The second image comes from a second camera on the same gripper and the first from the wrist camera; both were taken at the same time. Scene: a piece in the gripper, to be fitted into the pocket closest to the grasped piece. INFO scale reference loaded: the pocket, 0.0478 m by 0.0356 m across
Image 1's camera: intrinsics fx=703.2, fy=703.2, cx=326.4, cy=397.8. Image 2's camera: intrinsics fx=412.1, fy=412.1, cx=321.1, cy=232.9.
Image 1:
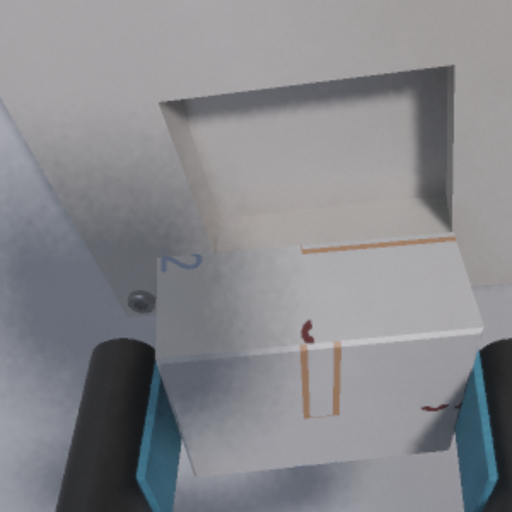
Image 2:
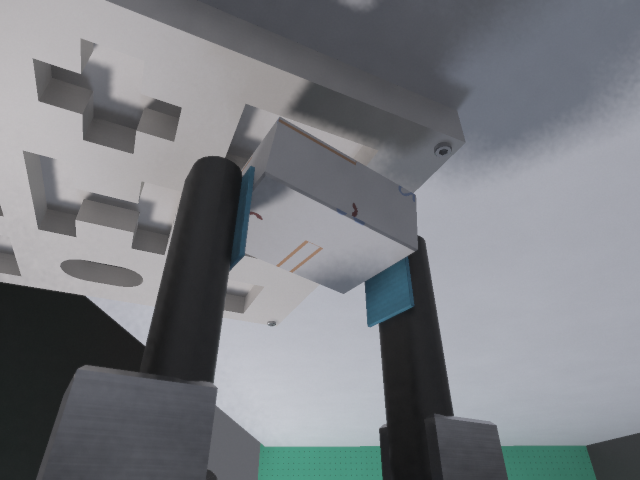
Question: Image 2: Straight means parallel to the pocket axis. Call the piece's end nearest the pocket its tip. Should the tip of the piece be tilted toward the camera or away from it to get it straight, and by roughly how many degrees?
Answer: Toward the camera, 3°
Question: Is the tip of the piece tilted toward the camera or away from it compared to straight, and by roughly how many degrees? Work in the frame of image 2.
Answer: Away from the camera, 3°
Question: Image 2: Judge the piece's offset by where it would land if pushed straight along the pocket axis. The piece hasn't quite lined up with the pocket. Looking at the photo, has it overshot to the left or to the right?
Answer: It has overshot to the right.
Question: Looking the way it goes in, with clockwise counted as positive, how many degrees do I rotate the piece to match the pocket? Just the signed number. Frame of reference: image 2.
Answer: -8
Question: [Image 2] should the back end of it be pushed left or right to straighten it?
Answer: right
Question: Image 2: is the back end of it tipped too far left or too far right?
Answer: left
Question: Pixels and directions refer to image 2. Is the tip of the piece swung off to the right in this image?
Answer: Yes.
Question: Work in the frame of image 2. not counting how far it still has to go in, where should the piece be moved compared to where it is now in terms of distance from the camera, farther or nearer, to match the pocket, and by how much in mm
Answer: farther, 10.9 mm
